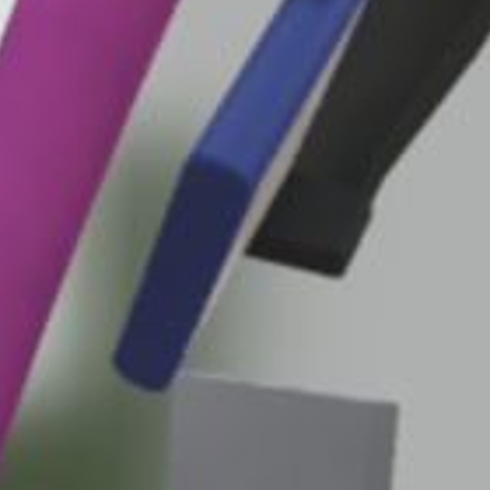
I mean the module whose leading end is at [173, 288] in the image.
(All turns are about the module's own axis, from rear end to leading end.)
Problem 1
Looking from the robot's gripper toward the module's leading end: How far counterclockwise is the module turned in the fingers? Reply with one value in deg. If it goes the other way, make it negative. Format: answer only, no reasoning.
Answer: 22
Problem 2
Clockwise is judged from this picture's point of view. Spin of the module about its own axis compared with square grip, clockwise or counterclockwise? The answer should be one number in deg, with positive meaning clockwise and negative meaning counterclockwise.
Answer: 22
